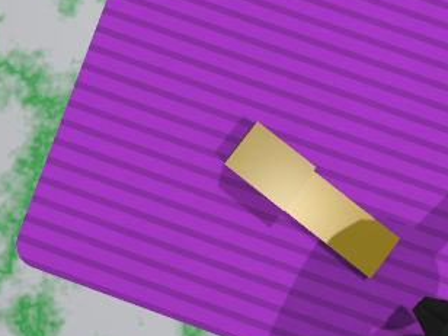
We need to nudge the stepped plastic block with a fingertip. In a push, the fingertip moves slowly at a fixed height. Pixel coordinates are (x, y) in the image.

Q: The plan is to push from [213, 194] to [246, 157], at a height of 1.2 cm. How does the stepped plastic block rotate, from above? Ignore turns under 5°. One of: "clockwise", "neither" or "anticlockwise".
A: clockwise
